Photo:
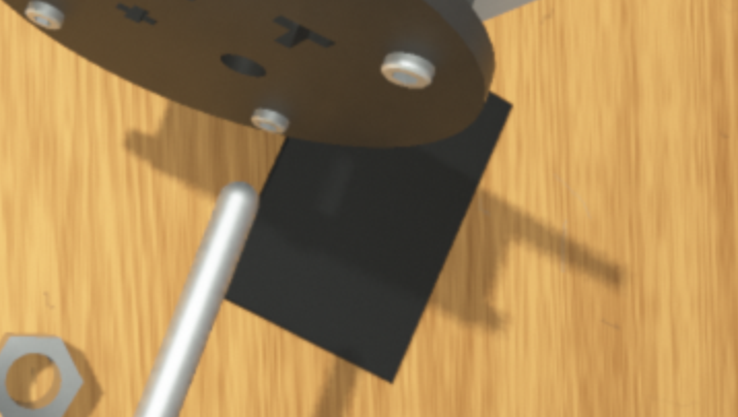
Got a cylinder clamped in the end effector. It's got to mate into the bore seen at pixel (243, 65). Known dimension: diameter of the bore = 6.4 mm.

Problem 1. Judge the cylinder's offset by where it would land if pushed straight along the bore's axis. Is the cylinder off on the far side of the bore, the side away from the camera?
No
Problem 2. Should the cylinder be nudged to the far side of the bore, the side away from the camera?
Yes
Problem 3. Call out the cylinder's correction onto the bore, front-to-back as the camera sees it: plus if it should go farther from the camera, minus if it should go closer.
+9 mm
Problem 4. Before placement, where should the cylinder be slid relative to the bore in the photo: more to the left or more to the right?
It should be slid more to the left.
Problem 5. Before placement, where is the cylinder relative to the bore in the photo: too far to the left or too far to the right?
It's too far to the right.
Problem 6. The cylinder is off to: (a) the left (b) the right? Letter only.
b
